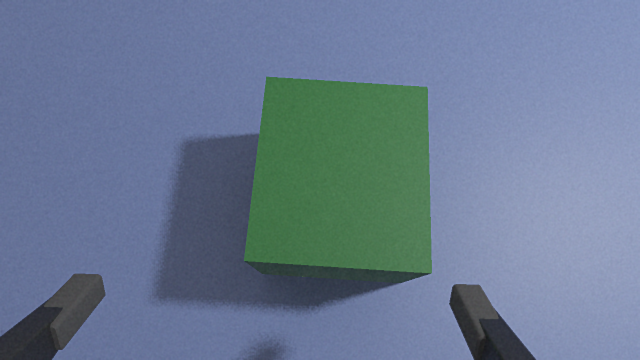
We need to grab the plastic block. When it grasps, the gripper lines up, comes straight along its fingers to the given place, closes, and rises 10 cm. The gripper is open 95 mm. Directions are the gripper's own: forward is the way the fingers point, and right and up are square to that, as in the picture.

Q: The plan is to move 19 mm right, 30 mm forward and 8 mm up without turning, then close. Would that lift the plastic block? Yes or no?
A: Yes

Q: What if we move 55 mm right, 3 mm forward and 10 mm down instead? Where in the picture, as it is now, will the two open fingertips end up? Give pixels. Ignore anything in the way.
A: [305, 311] and [630, 320]

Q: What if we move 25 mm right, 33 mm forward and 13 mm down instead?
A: [225, 260] and [485, 268]

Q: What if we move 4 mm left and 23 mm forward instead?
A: [128, 242] and [418, 250]

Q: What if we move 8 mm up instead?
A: [99, 259] and [454, 269]

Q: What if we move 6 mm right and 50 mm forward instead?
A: [184, 206] and [427, 213]
